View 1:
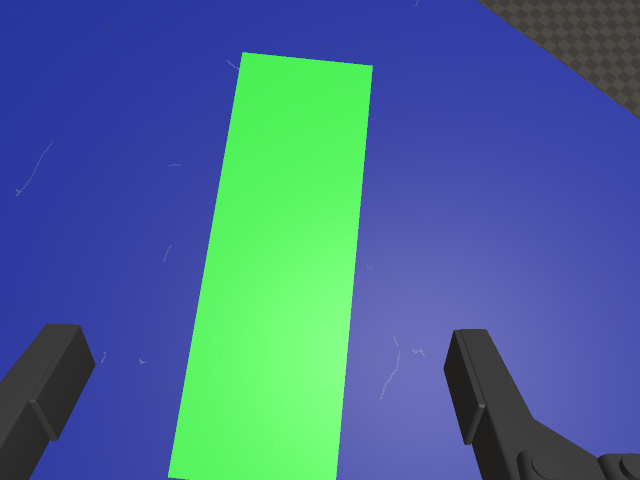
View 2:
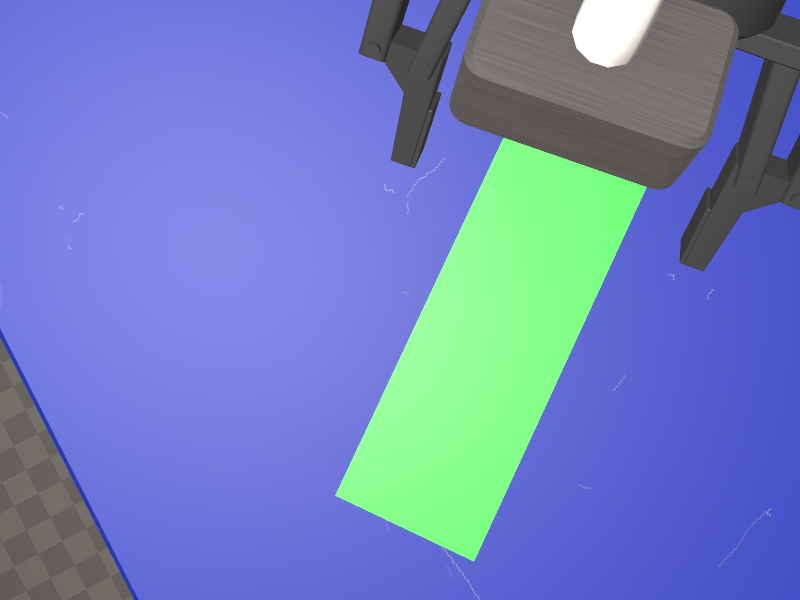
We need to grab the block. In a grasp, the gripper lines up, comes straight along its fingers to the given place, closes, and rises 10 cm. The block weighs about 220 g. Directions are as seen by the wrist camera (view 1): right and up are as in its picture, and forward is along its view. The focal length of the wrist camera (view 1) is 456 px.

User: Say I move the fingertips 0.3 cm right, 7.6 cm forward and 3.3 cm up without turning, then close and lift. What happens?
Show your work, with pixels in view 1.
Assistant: Open fingertips: (193, 217) and (403, 221)
Their height above the table: 1.3 cm
Way in: clear.
The fingers overlap it by 3.7 cm from their tips.
Width at the pads: 5.3 cm
Once gripped, the pads press on it about 5° from head-on.
Weight: about 220 g
Center of mass: (285, 256)
The pads can hold that.
Answer: It's held firmly, and lifts cleanly.

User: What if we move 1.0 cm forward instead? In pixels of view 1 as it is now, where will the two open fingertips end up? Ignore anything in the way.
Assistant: (108, 336) and (437, 340)

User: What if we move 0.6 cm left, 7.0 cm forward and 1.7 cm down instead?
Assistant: (164, 346) and (381, 349)

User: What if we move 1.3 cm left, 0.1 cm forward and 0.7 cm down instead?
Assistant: (35, 373) and (392, 377)
